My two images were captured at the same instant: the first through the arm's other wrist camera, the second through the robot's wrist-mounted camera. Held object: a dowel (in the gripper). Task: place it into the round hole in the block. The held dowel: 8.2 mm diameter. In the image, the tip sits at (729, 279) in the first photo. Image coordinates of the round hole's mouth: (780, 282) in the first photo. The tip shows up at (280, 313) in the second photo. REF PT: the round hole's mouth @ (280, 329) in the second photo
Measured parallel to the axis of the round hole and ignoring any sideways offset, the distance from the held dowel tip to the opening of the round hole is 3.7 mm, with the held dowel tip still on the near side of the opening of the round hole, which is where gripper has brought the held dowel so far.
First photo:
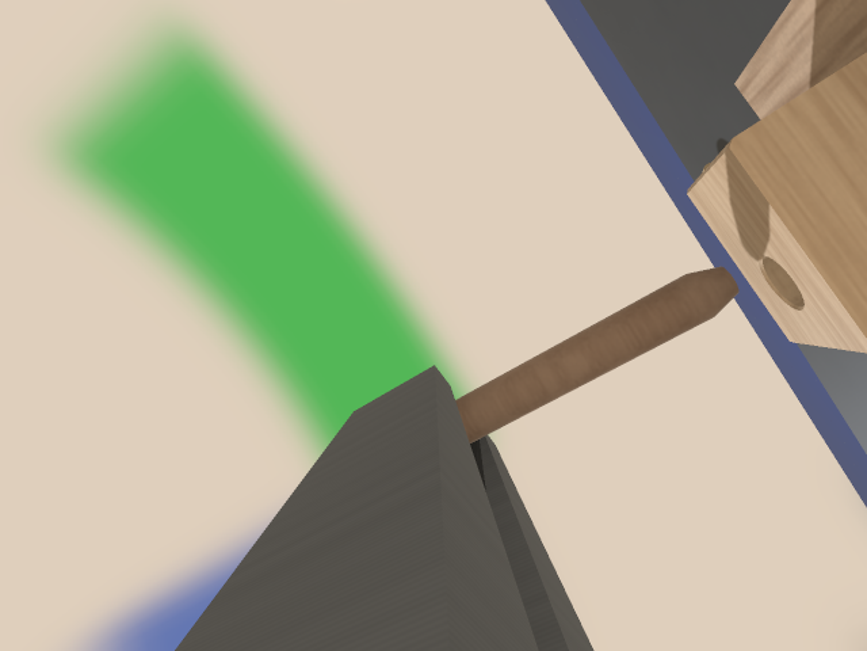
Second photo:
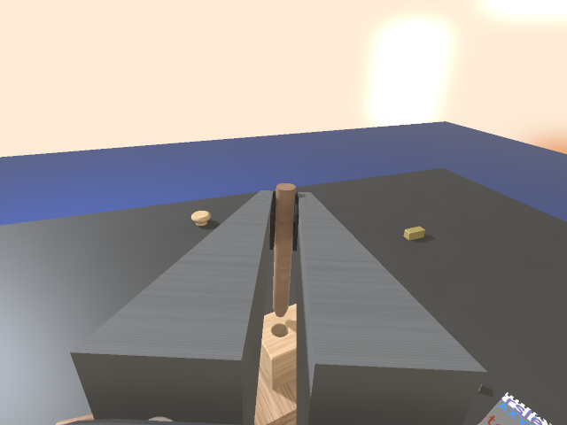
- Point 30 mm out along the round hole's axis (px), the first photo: (594, 385)
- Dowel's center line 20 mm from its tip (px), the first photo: (613, 341)
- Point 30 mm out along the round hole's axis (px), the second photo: (280, 282)
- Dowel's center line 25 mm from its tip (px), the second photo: (282, 275)
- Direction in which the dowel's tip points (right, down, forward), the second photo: [-0.04, 0.89, 0.45]
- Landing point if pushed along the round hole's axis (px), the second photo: (280, 318)
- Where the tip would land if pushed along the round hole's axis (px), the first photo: (751, 267)
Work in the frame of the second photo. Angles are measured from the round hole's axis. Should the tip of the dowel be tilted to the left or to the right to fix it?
The tip should be tilted to the right.
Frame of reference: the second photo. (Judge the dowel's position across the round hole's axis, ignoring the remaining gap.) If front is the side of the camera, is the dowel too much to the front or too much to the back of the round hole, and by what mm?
Too much to the back, 7.5 mm.
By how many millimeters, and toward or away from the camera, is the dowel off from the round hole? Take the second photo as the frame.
7.5 mm away from the camera.
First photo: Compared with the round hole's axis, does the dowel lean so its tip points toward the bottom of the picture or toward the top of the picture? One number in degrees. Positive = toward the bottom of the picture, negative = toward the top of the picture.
2
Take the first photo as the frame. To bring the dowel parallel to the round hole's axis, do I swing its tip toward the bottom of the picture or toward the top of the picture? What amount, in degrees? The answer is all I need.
2 degrees up
